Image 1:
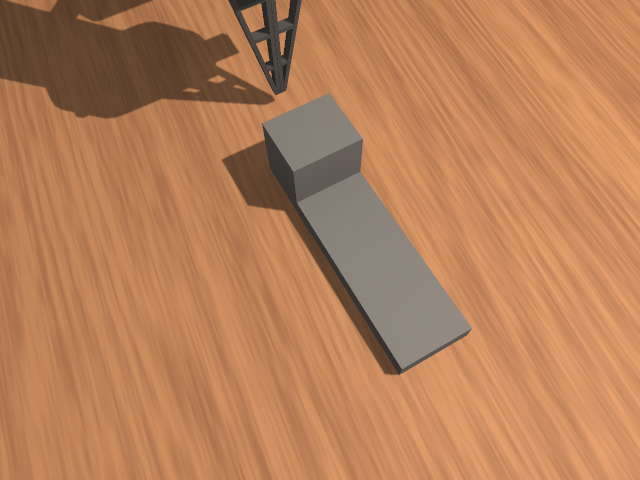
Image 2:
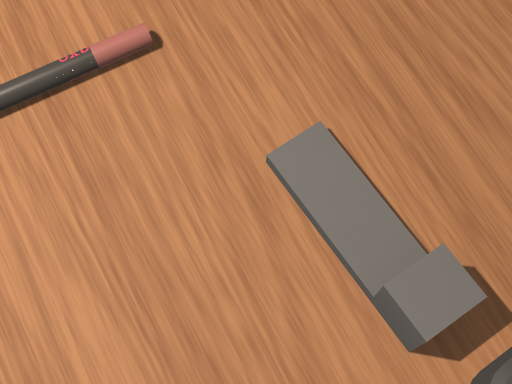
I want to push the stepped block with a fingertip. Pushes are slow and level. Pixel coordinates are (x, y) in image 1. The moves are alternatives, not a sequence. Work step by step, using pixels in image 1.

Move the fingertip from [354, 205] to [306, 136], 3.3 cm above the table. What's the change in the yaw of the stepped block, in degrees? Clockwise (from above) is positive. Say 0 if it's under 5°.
Center of mass: [342, 204]
The line of the push goes through the center of mass.
That leaves almost no lever to turn it.
Answer: 0

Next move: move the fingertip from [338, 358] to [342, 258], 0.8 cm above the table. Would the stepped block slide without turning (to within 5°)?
Center of mass: [342, 204]
Looking along the push, its line passes 0.2 cm right of the center of mass.
The fingertip meets that side 58° from head-on, so it slides along it, and the force ends up right of the center of mass.
That turns it counterclockwise.
Answer: No
